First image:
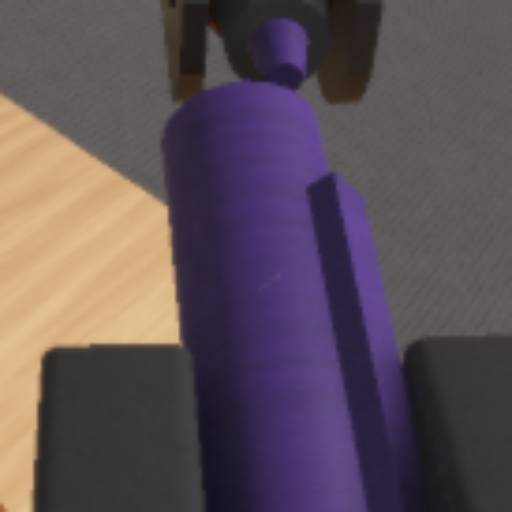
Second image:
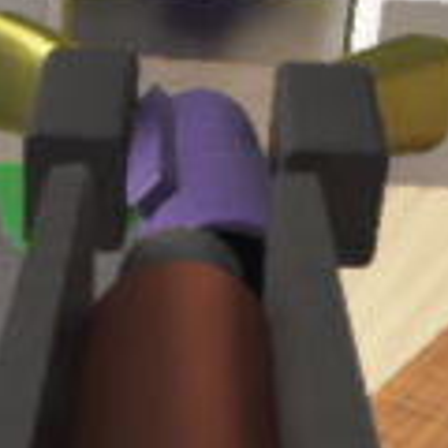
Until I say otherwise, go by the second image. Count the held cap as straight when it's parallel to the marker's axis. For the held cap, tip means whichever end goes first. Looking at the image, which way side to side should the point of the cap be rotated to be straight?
Left
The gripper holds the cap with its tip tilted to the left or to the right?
The tip is tilted to the right.
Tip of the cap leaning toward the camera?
Yes
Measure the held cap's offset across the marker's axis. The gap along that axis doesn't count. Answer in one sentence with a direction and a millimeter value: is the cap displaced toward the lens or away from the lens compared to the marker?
It is displaced 5.0 mm away from the lens.
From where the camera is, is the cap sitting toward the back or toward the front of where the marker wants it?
back
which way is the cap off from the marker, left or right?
right
